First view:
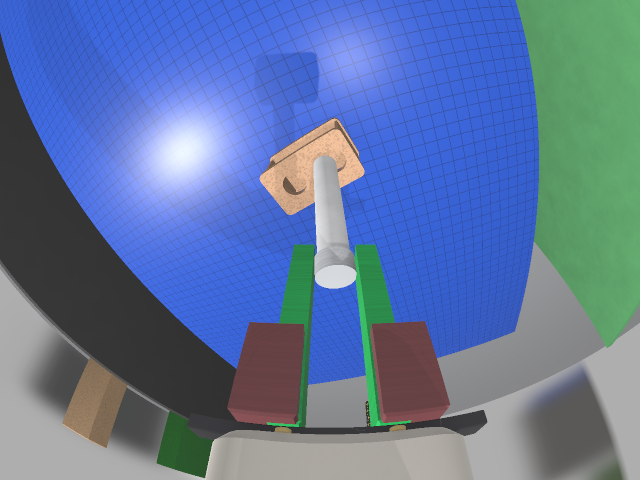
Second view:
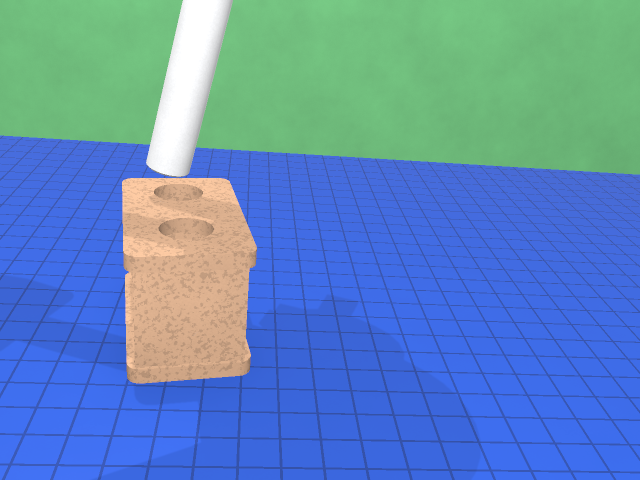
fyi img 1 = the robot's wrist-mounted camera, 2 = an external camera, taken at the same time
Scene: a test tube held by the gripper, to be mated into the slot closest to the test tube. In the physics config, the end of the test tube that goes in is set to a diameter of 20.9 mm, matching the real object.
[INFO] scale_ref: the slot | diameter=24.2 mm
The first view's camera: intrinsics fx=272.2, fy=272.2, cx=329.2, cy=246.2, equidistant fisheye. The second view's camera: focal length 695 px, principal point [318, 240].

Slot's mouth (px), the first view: [333, 161]
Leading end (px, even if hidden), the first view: [324, 164]
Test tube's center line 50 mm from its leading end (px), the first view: [328, 199]
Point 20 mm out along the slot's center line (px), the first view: [334, 168]
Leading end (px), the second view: [167, 168]
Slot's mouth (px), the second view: [178, 192]
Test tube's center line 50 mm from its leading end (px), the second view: [191, 69]
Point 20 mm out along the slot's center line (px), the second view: [178, 153]
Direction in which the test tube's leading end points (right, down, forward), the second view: [-0.30, 0.87, 0.38]
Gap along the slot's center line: 1.4 cm
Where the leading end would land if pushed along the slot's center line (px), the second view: [167, 196]
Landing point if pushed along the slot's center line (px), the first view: [324, 159]
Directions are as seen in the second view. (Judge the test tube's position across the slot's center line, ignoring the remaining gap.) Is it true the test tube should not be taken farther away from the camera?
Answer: No
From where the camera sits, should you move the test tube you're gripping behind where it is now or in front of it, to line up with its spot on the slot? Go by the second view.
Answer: Behind
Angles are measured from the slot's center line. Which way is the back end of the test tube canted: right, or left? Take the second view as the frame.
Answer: It's canted right.
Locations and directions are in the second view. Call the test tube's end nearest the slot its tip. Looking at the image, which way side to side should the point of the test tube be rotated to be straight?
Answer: Right
